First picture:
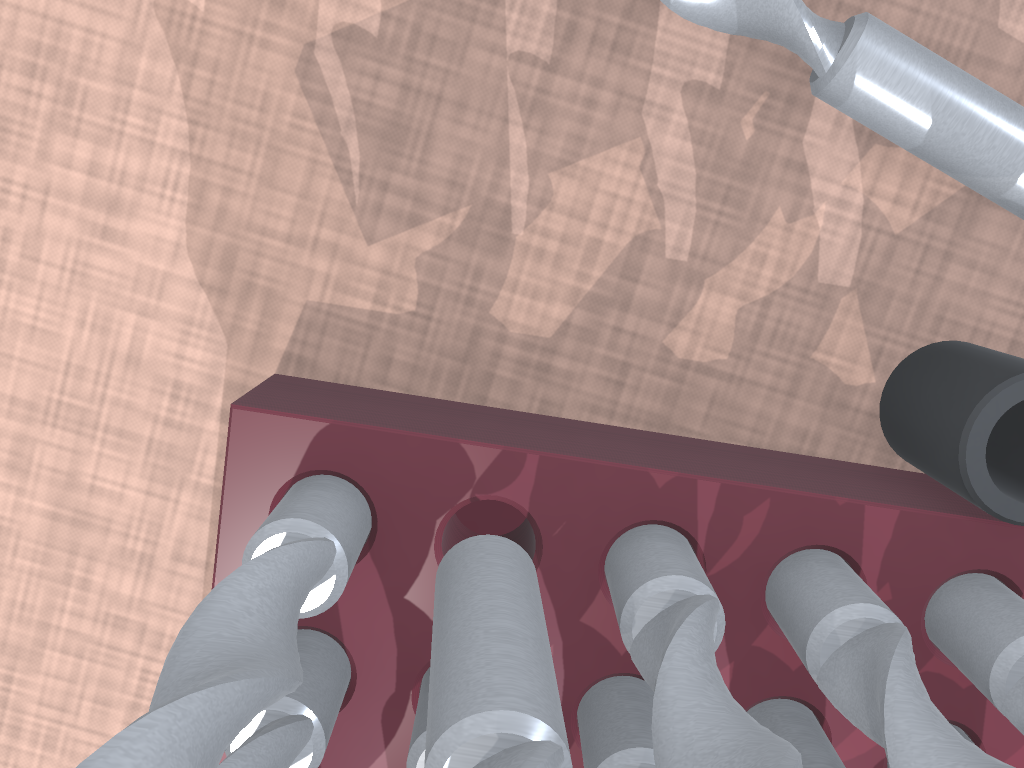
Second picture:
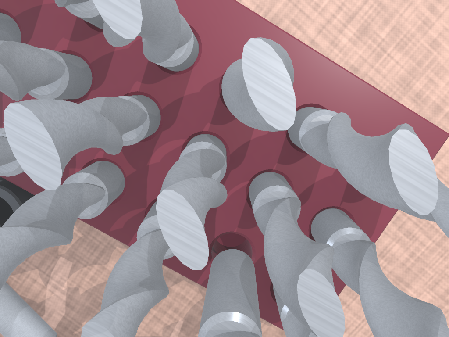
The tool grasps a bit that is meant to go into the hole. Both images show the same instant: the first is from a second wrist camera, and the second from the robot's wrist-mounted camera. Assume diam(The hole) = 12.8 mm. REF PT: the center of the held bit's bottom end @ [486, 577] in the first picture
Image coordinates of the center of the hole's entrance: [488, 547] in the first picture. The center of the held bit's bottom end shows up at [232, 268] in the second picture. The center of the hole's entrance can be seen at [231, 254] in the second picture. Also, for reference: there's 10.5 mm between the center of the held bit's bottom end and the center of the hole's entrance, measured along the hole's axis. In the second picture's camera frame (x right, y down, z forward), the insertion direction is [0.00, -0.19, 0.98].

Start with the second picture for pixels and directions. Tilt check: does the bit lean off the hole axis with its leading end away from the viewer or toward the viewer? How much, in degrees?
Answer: away, 4°
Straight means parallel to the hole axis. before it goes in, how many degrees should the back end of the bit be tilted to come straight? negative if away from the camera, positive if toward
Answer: -4°
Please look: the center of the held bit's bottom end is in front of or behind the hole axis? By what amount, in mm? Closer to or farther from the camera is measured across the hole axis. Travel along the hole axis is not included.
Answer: 0.0 mm
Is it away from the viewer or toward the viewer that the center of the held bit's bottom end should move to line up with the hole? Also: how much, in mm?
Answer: 0.0 mm
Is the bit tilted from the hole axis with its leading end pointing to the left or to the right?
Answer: right
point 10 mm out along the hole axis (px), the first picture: [486, 576]
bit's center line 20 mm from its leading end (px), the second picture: [231, 300]
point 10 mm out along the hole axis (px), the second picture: [232, 267]
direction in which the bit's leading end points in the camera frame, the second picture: [0.03, -0.12, 0.99]
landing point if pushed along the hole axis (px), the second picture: [231, 254]
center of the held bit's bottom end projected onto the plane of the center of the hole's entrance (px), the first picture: [488, 547]
